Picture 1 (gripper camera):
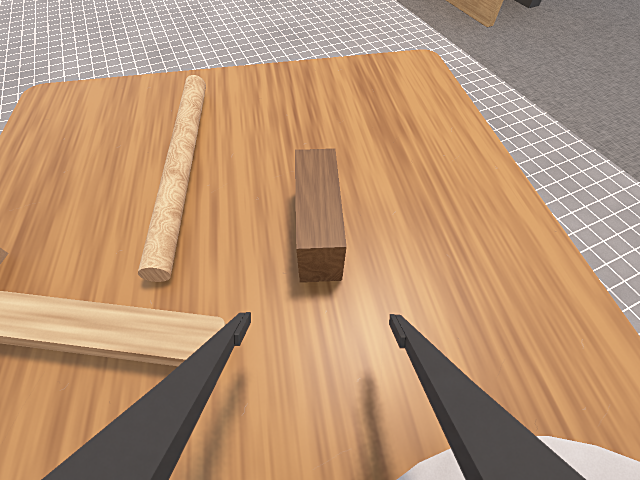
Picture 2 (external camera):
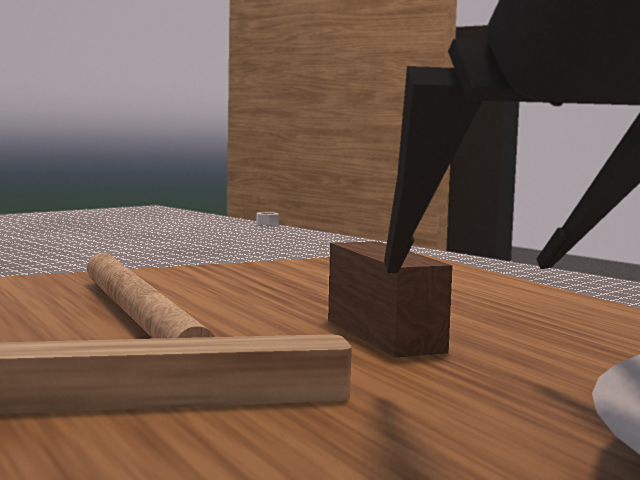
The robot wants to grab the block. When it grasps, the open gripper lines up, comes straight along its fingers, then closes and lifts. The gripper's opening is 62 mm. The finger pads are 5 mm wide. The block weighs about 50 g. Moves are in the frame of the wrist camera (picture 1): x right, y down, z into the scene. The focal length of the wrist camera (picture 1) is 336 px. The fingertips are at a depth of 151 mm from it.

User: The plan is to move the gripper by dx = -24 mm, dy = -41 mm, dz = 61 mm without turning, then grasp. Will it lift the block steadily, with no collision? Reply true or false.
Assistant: false

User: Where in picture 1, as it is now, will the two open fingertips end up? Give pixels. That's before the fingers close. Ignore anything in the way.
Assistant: (233, 230) and (331, 231)
